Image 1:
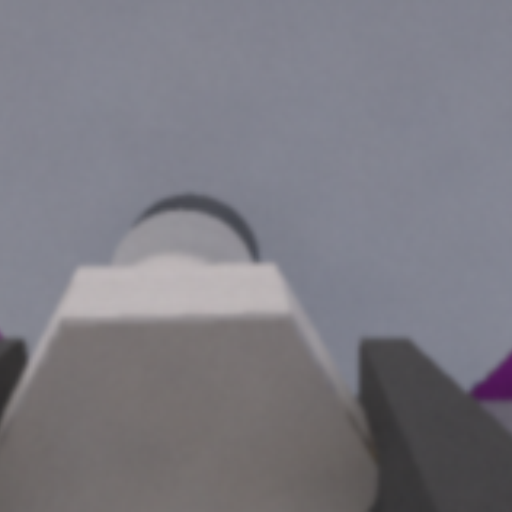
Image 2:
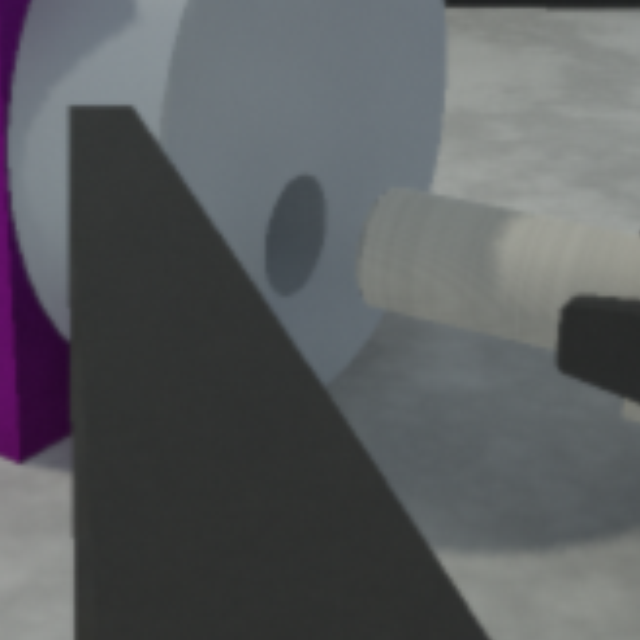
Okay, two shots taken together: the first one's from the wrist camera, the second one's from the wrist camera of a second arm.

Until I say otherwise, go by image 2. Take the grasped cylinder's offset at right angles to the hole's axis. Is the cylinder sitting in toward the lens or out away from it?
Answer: in

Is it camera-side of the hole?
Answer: Yes.

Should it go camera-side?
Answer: No.

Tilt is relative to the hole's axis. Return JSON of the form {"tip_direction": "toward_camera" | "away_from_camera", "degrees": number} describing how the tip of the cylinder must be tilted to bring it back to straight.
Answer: {"tip_direction": "away_from_camera", "degrees": 4}

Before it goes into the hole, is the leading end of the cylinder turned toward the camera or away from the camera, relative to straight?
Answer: toward

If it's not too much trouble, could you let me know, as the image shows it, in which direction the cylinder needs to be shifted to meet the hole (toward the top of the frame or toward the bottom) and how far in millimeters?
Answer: Toward the bottom of the frame, 1.4 mm
